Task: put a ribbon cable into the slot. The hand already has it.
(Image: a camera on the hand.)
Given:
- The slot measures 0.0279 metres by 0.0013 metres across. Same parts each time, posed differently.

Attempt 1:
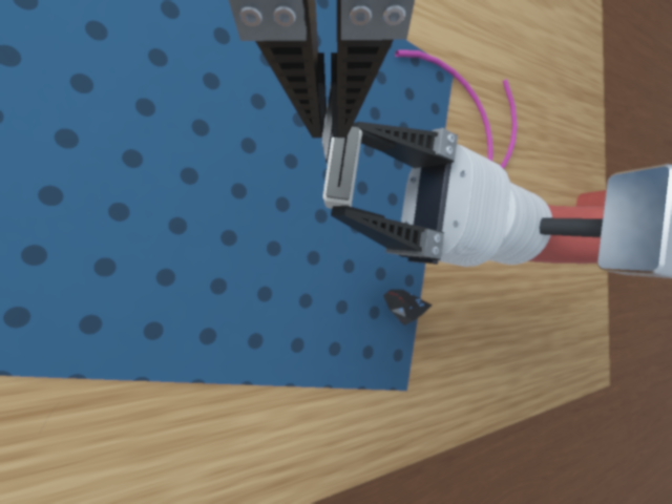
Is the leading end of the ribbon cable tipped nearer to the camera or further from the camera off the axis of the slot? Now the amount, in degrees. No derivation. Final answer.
0.0°

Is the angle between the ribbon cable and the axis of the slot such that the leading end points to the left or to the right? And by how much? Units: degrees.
Right, 0.8°

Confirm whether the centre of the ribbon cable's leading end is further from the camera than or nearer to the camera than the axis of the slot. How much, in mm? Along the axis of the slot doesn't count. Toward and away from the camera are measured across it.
Further, 4.5 mm

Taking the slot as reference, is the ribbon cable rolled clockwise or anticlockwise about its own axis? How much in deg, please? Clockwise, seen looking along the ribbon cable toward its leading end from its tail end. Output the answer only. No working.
Anticlockwise, 0.3°

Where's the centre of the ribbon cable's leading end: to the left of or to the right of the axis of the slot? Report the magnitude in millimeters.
Left, 5.3 mm

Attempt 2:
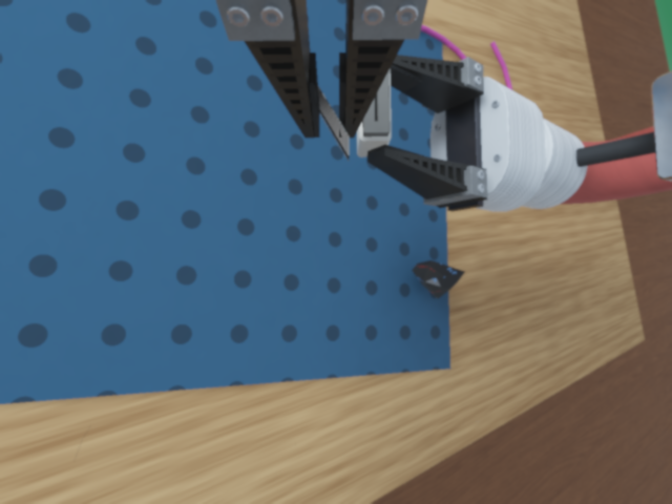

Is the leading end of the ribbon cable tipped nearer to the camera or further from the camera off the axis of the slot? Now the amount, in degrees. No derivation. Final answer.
Further, 2.9°

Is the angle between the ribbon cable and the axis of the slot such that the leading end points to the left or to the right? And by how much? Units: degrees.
Right, 1.3°

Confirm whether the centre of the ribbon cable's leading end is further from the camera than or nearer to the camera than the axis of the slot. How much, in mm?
Nearer, 25.7 mm

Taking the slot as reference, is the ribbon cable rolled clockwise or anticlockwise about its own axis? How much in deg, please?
Anticlockwise, 30.4°

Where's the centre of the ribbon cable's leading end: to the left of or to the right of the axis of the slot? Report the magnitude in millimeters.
Left, 18.2 mm

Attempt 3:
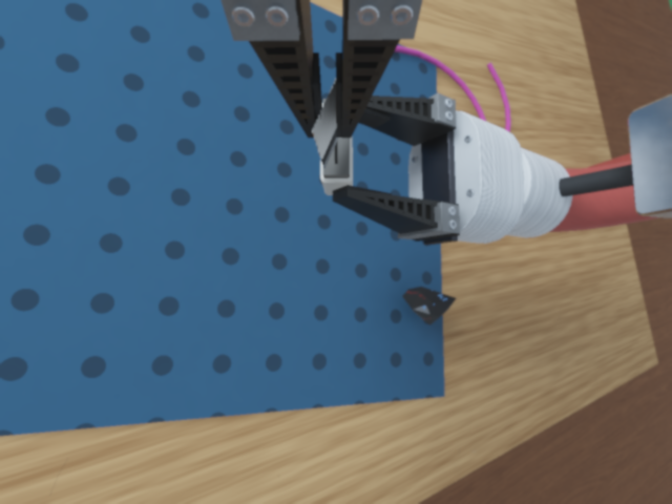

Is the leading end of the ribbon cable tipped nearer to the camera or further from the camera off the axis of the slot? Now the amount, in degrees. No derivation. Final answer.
Nearer, 4.8°

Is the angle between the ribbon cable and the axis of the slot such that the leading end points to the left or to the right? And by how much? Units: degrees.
Right, 2.3°

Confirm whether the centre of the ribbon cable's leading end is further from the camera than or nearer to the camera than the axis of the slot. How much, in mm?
Nearer, 6.2 mm

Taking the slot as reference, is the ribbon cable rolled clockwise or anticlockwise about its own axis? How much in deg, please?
Clockwise, 22.9°

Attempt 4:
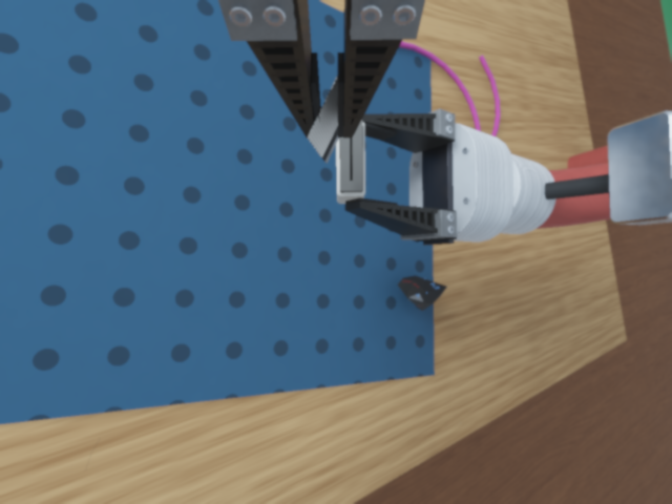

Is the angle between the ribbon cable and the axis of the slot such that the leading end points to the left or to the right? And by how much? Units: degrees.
Right, 9.5°

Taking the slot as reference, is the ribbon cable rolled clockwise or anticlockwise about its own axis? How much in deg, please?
Clockwise, 27.0°

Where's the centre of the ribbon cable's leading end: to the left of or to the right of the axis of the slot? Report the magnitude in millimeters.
Left, 6.8 mm
